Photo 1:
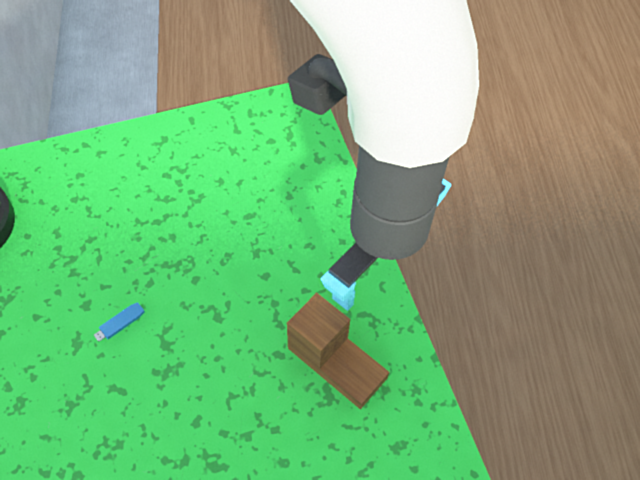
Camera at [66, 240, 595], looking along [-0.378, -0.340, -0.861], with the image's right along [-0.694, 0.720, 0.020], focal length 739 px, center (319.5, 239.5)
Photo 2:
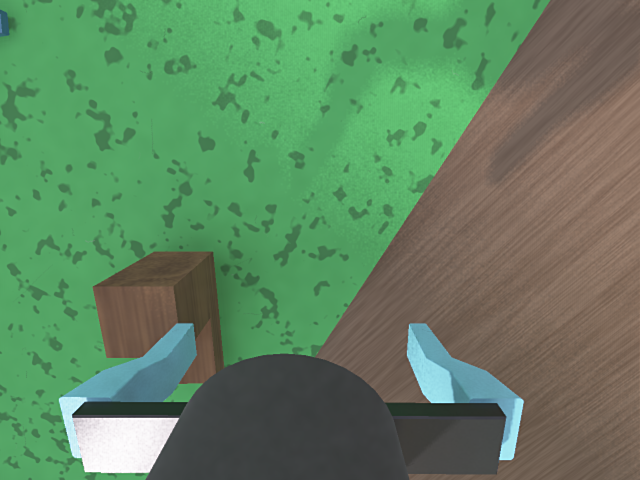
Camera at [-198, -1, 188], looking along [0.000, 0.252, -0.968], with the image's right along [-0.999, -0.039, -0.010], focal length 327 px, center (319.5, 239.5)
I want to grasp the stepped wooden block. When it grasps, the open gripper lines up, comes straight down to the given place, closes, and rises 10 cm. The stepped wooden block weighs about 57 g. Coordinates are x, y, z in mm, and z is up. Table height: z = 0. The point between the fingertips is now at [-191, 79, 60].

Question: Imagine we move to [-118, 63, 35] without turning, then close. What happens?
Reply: It's held firmly, and lifts cleanly.
